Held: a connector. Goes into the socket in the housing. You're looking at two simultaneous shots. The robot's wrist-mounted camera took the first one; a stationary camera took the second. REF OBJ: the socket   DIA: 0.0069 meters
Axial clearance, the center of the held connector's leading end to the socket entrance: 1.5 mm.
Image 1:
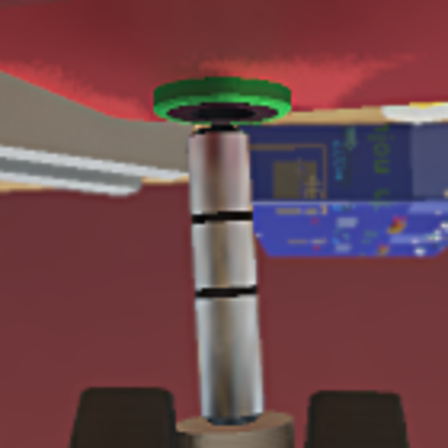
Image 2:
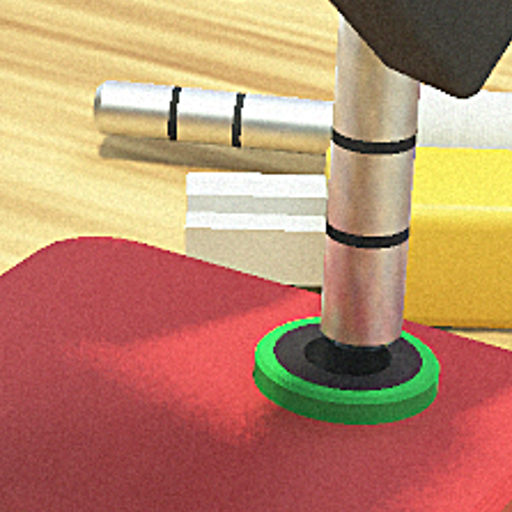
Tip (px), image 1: (217, 128)
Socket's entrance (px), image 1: (222, 113)
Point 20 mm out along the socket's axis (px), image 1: (225, 306)
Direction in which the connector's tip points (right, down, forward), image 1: [-0.06, -0.99, 0.12]
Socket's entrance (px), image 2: (347, 355)
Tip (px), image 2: (360, 339)
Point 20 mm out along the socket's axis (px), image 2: (372, 116)
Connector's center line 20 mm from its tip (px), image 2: (376, 94)
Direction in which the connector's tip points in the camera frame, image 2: [-0.04, 0.89, 0.46]
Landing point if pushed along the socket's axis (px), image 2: (358, 356)
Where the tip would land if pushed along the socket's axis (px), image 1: (217, 114)
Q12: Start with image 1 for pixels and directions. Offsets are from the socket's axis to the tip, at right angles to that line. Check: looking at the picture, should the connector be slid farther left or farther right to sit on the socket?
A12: Farther right
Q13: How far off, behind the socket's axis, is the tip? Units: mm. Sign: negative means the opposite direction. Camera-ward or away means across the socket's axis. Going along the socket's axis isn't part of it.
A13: 0.5
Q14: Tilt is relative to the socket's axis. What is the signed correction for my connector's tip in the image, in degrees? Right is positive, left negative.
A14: 2°
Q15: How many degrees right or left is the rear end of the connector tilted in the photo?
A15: 2° right.
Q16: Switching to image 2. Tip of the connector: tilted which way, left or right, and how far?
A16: 2° to the right
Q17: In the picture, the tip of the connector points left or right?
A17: right
